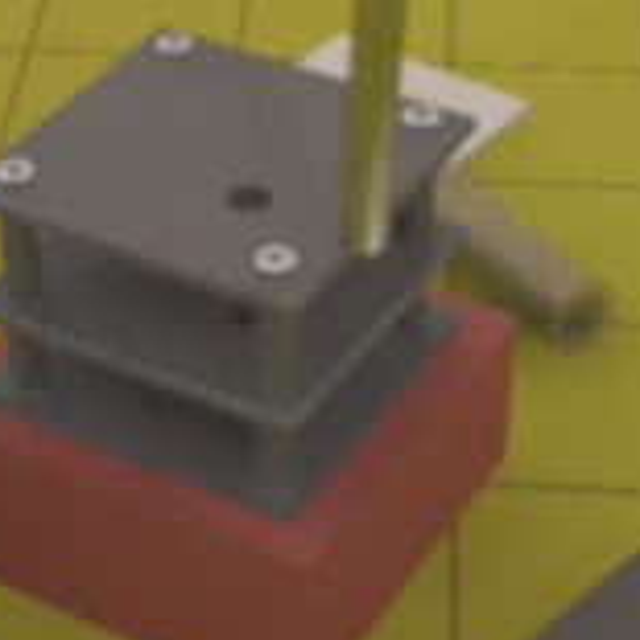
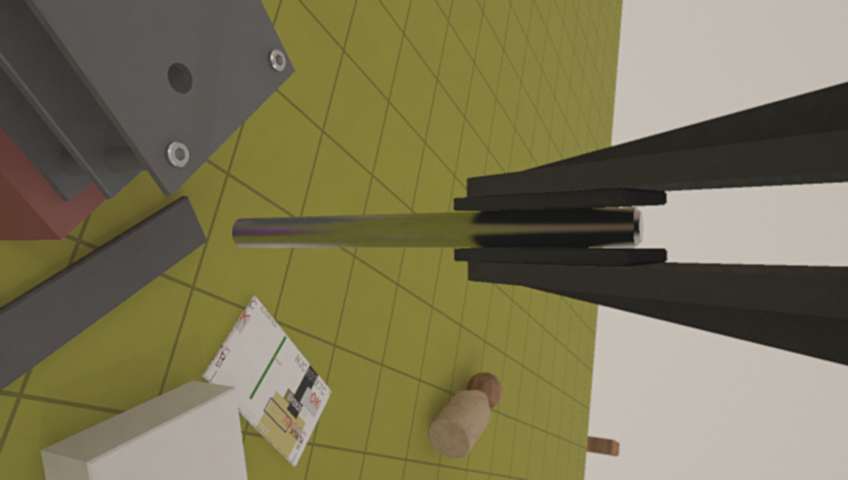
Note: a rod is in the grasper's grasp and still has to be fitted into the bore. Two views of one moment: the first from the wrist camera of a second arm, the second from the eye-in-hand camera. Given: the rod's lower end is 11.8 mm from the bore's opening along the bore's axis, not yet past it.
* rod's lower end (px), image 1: [360, 246]
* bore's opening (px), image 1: [248, 198]
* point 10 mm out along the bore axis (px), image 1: [249, 129]
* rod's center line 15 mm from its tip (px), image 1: [370, 128]
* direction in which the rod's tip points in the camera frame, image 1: [-0.02, 0.82, 0.58]
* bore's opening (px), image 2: [180, 78]
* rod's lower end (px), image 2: [239, 232]
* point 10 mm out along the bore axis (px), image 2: [218, 71]
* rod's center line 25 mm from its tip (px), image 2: [353, 231]
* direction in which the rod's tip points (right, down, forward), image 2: [-0.90, 0.01, 0.43]
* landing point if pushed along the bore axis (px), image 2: [194, 233]
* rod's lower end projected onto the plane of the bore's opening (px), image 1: [356, 332]

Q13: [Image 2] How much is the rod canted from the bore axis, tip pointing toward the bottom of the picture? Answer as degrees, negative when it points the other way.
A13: 0

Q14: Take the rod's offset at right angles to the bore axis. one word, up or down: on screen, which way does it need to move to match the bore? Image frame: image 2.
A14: up

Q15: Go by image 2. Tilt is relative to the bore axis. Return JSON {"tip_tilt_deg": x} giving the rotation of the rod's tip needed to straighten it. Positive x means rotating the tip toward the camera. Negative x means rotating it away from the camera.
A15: {"tip_tilt_deg": -2}

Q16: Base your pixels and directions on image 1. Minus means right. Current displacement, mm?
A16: -13 mm

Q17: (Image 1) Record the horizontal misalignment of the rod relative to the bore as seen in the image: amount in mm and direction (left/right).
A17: 13 mm right
